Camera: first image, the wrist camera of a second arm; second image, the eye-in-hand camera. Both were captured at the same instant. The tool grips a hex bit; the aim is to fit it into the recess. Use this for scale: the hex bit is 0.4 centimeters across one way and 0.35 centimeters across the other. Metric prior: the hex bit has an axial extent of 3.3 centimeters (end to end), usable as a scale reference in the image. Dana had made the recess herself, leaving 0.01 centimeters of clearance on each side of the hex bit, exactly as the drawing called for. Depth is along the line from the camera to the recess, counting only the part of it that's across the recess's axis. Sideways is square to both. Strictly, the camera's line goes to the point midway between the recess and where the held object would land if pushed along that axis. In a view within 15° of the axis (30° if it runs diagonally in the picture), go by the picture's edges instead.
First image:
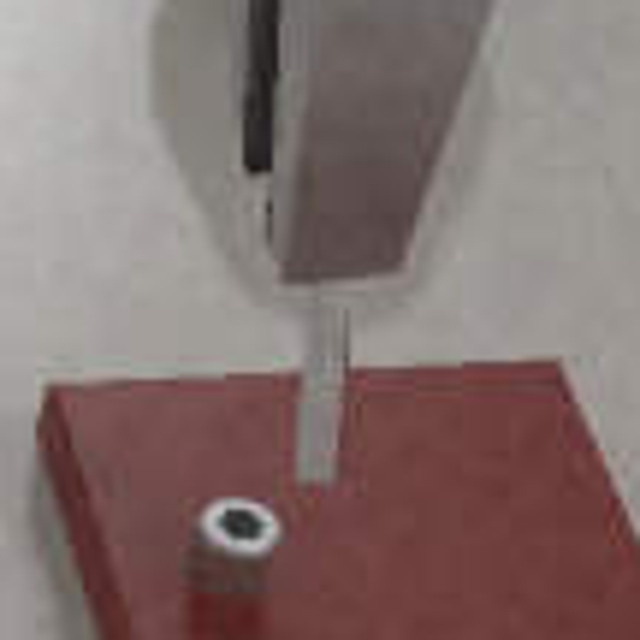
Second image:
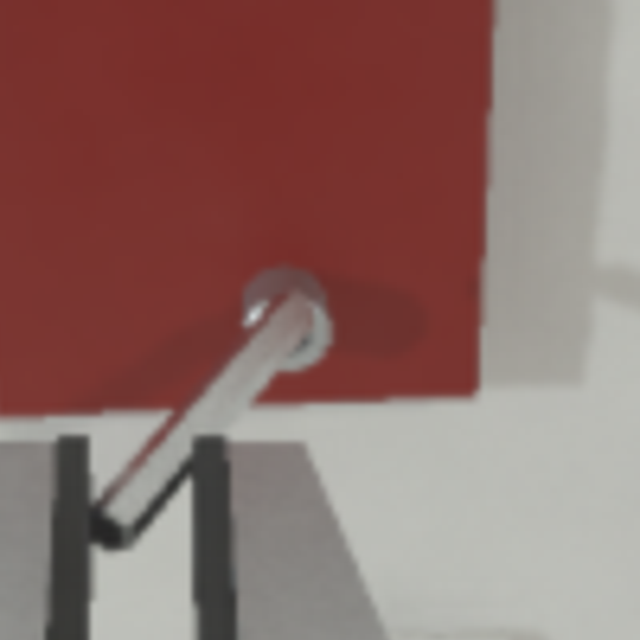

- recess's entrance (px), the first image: (241, 524)
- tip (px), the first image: (317, 480)
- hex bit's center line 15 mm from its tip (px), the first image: (330, 313)
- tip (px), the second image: (295, 309)
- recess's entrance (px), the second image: (288, 335)
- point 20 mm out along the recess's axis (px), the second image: (304, 462)
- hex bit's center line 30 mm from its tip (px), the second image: (127, 508)
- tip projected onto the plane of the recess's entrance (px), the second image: (291, 278)
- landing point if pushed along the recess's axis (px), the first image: (302, 524)

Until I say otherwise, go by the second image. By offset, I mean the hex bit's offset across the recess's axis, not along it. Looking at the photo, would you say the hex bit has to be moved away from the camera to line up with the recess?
Yes

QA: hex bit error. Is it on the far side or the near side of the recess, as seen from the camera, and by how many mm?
Near side, 5 mm

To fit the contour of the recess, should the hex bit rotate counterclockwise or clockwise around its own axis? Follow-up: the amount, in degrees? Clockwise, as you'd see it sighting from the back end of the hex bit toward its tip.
Hard to tell from this view: probably between 20° clockwise and 12° counterclockwise. A closer look or another angle would help.

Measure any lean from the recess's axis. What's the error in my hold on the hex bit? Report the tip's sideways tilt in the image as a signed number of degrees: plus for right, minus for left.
27°

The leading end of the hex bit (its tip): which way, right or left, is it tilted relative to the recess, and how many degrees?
Right, 27°

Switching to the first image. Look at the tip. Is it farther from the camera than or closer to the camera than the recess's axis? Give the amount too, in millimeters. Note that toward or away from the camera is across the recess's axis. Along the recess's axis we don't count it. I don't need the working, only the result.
farther, 2 mm

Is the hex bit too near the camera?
No
